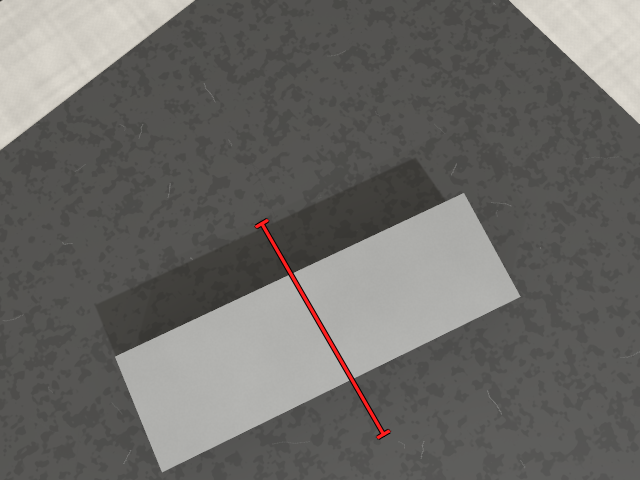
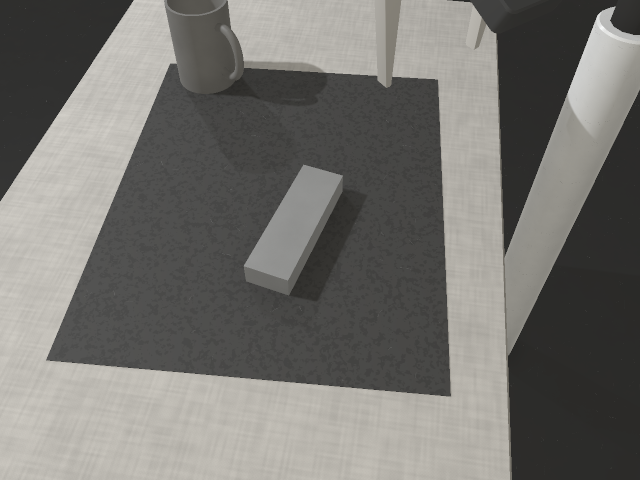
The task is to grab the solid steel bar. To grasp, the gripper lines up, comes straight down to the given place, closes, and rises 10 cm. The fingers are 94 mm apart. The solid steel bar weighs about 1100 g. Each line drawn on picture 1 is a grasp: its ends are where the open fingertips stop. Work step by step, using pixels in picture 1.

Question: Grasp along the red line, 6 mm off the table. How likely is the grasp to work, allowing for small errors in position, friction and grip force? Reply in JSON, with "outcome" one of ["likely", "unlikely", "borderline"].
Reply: Open fingertips: (261, 223) and (383, 434)
Way in: clear.
The fingers overlap it by 18 mm from their tips.
Width at the pads: 44 mm
Once gripped, the pads press on it head-on.
Weight: about 1100 g
Center of mass: (319, 329), 1 mm horizontally from the middle of where it's gripped
The pads can hold that.
Answer: {"outcome": "likely"}
